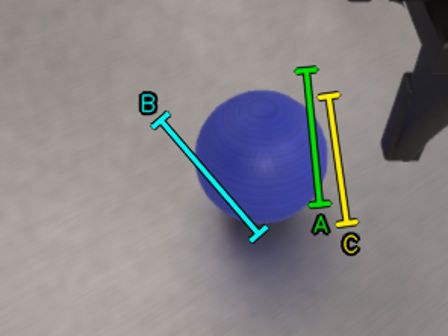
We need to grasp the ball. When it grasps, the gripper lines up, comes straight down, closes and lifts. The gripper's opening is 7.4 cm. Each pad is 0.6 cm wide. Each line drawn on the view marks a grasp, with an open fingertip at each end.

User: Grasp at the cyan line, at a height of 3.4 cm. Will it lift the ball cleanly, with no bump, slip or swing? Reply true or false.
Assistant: false
